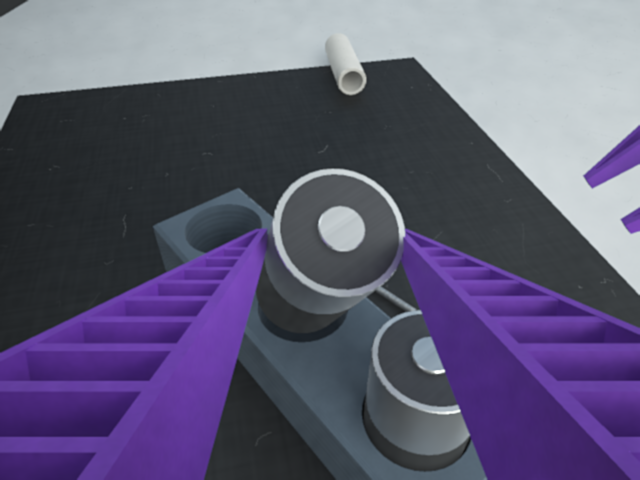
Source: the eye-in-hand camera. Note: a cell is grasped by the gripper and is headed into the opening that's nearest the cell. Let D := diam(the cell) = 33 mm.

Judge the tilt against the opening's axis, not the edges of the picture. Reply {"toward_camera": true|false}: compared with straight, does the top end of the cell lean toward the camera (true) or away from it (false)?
{"toward_camera": true}

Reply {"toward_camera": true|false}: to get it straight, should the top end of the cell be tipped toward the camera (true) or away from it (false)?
{"toward_camera": false}

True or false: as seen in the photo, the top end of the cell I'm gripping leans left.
False

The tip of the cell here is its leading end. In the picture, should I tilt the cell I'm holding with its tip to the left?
No

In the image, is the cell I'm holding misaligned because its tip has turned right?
No

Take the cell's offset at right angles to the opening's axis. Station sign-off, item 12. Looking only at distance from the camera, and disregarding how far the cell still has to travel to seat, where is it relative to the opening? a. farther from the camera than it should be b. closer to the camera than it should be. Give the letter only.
b
